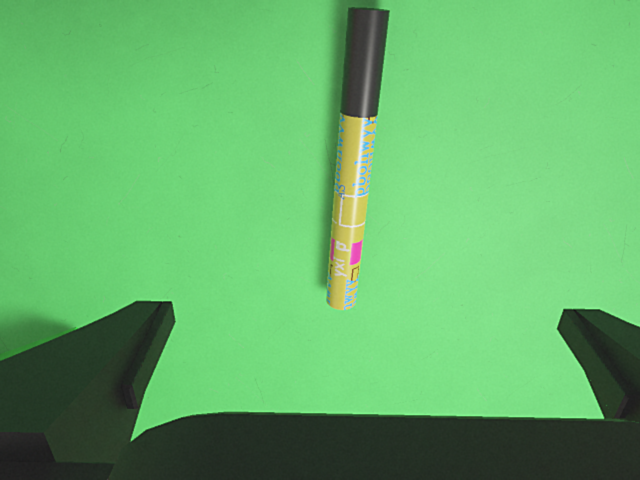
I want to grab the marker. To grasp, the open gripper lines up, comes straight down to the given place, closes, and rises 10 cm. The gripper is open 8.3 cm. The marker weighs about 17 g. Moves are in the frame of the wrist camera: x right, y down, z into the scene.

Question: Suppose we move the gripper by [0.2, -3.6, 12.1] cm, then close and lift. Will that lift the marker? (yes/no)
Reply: yes

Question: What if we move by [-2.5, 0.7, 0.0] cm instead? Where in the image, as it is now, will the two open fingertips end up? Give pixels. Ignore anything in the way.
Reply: [61, 340] and [445, 348]

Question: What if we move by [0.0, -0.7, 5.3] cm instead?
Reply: [224, 266] and [476, 270]

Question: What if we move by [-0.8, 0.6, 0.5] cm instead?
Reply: [148, 334] and [513, 341]

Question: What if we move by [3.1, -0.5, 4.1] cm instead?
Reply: [320, 274] and [593, 279]
